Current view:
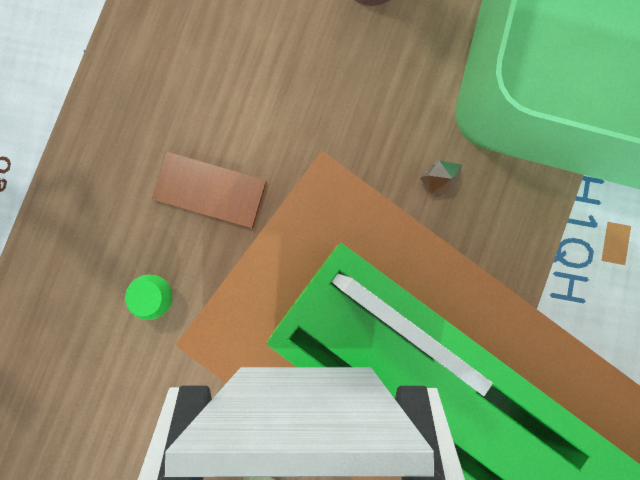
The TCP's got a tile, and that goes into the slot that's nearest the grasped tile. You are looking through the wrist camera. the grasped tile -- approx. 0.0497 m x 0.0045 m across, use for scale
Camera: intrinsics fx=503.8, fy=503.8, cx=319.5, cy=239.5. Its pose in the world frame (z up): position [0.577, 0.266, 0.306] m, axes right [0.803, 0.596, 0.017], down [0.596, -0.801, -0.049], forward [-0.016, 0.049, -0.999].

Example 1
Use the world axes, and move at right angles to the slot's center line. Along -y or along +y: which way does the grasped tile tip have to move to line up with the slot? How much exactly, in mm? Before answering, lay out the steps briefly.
Move right ≈ 15.7 mm, along [0.80, 0.60, 0.00]
Move toward the bottom of the picture ≈ 1.3 mm, along [0.60, -0.80, 0.00]
y: 15.7 × 0.6 + 1.3 × -0.8 = 8.4 mm
Answer: +y, 8.4 mm
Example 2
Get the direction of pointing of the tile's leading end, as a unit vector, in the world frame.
[0.03, -0.04, -1.00]
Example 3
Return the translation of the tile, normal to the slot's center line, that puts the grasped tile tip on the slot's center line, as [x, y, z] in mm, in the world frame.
[13.4, 8.3, 0.0]
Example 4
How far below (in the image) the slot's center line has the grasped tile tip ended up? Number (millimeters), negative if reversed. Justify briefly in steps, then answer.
Leading end at [305, 373], slot at [345, 371]
Gap along the axis ≈ 8.6 mm
Pushed straight in, it lands at [306, 368]
Its miss has a component of 3.4 px toward the top of the picture
Scale that way ≈ 2.54 px/mm
Offset = 3.4 / 2.54 = 1.3 mm
Answer: -1.3
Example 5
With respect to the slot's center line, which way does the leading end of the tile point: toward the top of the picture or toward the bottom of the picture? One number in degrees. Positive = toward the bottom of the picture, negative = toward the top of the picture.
3
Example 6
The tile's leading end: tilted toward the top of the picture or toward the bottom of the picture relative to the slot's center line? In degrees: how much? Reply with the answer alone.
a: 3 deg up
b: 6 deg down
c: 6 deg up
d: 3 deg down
d
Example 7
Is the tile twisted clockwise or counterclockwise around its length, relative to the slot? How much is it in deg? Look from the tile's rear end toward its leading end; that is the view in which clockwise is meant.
counterclockwise, 36 deg
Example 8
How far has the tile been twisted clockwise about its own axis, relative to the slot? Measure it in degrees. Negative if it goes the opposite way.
-36
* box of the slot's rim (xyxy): [289, 326, 402, 417]
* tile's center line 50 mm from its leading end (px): [304, 403]
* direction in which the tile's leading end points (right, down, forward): [-0.02, 0.09, 1.00]
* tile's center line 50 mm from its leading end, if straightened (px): [303, 411]
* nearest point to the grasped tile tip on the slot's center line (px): [347, 376]
